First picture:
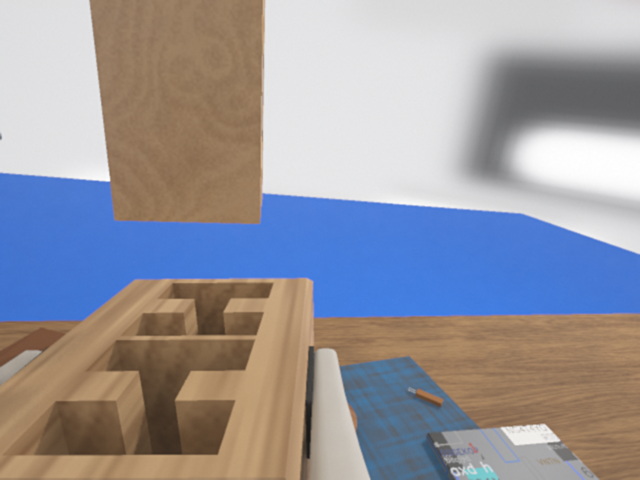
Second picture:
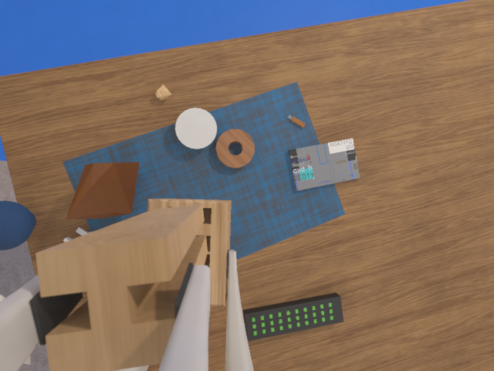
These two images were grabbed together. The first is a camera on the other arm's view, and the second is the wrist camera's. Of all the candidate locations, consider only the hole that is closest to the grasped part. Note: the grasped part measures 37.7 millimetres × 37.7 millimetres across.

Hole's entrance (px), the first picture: (208, 305)
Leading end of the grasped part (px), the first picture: (201, 205)
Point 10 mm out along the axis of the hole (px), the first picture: (205, 277)
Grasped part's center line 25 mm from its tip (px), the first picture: (197, 123)
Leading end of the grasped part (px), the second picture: (180, 230)
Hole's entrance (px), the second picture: (188, 229)
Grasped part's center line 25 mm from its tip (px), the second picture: (175, 236)
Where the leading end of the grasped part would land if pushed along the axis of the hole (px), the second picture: (189, 226)
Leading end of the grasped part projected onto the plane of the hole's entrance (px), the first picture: (210, 301)
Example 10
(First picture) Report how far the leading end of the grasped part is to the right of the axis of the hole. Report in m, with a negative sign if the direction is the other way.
0.0009
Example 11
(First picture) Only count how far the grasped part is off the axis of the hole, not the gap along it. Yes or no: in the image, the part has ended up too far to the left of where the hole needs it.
No
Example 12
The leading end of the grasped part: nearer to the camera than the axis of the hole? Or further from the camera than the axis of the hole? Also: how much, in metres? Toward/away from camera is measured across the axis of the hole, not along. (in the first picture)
0.0026 m further
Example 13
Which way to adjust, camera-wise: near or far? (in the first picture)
Near.
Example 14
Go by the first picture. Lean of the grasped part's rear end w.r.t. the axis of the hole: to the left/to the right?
Right
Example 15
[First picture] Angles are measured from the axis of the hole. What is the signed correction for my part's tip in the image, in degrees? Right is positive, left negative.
3.2°
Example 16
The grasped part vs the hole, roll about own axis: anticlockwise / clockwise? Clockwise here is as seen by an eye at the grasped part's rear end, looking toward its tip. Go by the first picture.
Anticlockwise
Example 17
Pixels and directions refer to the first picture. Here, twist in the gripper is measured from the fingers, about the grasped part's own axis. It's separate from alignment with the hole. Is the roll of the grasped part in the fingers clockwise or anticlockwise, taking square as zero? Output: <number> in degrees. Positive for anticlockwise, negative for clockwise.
7.6
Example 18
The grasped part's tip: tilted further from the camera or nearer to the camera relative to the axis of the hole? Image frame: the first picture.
Further
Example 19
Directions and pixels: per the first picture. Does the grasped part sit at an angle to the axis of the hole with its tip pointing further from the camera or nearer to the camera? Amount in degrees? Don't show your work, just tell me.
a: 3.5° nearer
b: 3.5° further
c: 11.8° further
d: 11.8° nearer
b
